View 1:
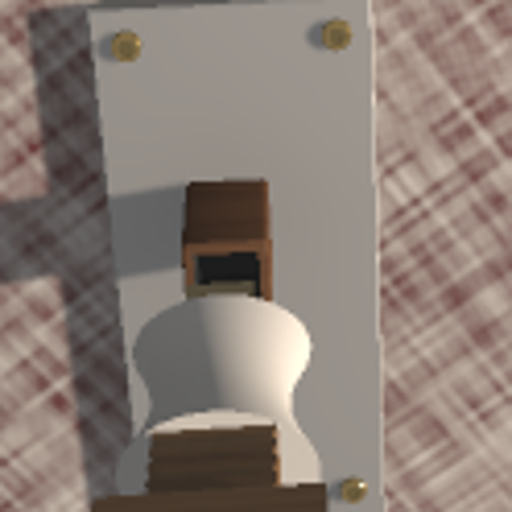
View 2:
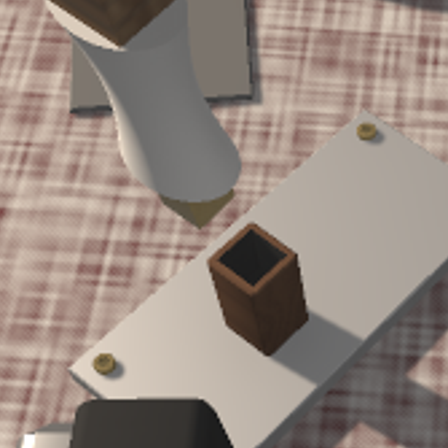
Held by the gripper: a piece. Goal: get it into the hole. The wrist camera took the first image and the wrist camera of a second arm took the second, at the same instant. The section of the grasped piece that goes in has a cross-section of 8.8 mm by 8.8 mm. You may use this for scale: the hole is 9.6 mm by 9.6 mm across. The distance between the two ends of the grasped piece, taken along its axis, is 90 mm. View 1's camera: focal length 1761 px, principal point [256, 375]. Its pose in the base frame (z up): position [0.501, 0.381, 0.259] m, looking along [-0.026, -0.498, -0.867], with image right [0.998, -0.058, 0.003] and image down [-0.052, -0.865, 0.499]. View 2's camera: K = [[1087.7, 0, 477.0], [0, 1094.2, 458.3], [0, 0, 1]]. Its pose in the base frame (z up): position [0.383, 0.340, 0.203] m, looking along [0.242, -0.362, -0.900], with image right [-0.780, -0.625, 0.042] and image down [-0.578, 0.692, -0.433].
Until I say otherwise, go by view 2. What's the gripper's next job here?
Tilt the piece's rear end 4° to the right and 2° further from the camera, pivoting on its leading end. Shift the piece 7 mm to the right and 4 mm further from the camera. Then push it straight in.
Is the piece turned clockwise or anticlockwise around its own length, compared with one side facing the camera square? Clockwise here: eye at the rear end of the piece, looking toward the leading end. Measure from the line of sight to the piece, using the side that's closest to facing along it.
Anticlockwise
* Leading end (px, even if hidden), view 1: [222, 312]
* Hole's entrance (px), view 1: [227, 282]
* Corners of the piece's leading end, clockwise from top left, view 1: [188, 285], [251, 281], [256, 338], [194, 343]
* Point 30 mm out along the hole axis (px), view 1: [225, 385]
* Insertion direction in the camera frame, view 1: [0.00, -0.50, 0.87]
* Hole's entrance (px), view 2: [252, 257]
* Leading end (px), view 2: [199, 201]
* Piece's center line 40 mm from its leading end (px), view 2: [126, 26]
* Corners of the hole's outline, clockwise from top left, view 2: [216, 259], [251, 228], [287, 255], [252, 286]
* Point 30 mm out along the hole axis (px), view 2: [226, 150]
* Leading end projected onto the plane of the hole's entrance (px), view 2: [223, 282]
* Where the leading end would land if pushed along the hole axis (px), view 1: [225, 234]
